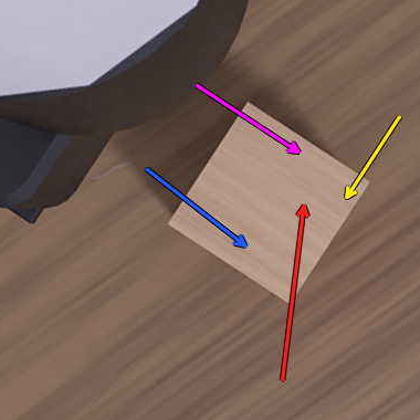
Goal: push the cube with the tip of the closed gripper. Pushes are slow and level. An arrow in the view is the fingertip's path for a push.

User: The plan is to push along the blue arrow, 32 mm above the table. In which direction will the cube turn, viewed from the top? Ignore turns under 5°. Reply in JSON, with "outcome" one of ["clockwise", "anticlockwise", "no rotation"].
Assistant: {"outcome": "anticlockwise"}
